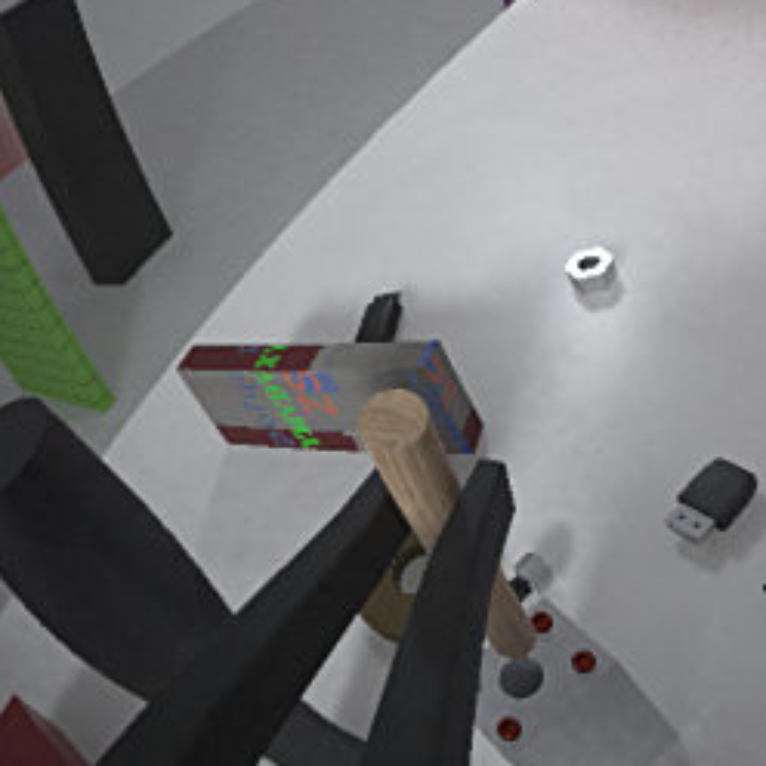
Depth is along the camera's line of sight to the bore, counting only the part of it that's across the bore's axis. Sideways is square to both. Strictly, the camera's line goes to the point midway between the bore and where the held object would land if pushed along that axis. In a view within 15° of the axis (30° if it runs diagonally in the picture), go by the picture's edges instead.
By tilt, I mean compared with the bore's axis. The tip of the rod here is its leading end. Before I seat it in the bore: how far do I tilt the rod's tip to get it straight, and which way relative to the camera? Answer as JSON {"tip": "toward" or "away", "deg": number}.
{"tip": "toward", "deg": 14}

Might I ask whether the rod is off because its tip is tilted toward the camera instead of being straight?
No

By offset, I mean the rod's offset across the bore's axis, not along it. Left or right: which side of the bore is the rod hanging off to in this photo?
right

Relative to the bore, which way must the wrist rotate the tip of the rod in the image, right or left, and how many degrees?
Right, 3 degrees
